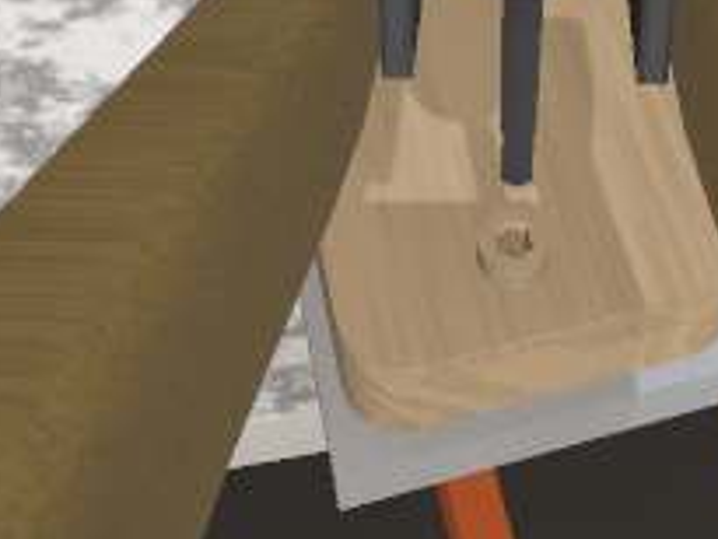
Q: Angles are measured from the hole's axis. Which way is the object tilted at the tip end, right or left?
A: Right
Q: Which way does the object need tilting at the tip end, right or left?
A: Left
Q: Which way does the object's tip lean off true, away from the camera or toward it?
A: Away
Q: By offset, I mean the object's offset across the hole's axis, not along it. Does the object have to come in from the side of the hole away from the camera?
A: No
